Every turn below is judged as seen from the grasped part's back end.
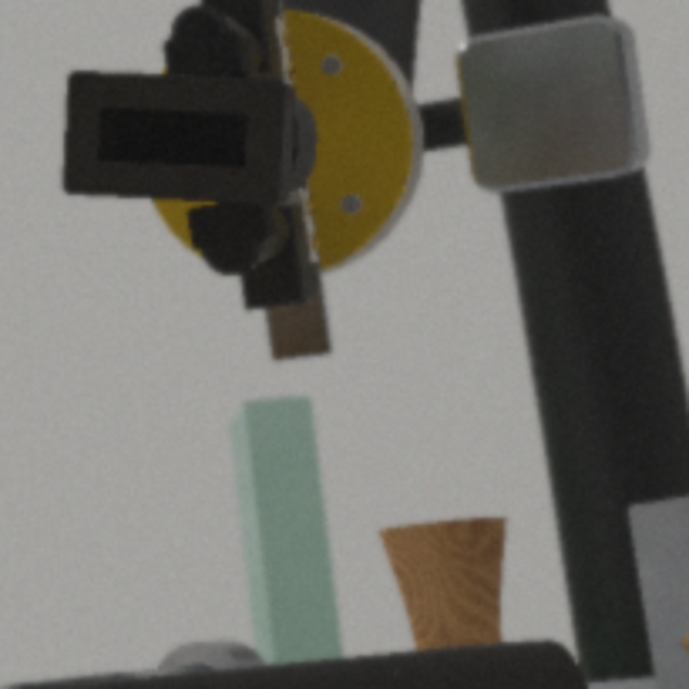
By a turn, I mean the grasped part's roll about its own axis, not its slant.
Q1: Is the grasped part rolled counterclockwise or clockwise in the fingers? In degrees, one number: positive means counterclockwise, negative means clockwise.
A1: 11
